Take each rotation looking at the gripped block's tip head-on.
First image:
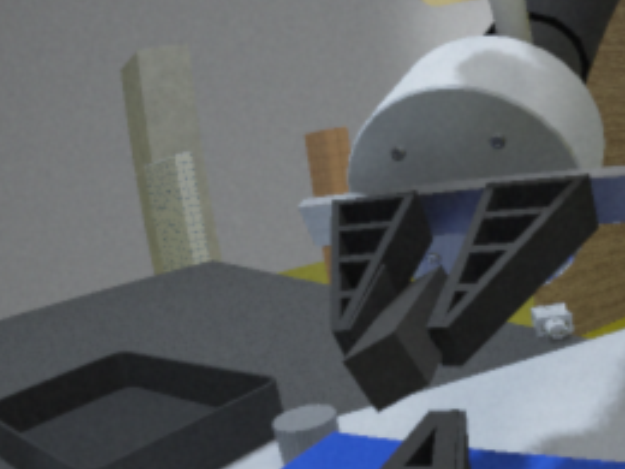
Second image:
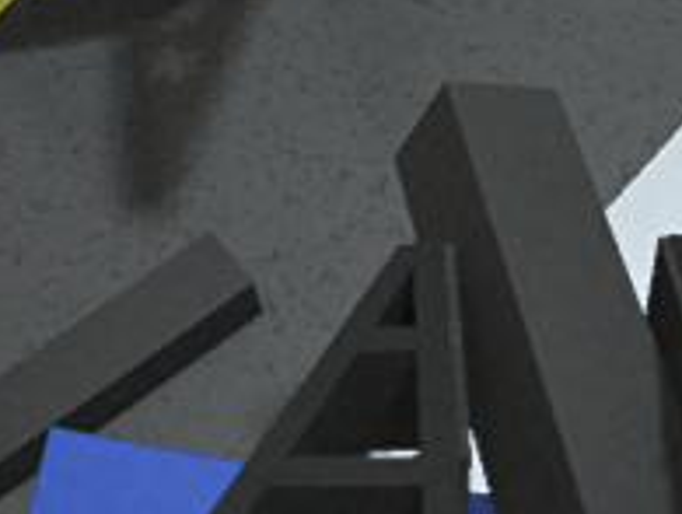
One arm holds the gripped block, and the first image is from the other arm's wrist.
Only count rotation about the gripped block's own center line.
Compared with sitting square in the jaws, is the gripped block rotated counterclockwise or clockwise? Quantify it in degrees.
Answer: Counterclockwise, 24 degrees

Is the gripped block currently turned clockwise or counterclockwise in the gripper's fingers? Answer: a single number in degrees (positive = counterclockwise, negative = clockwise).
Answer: 24
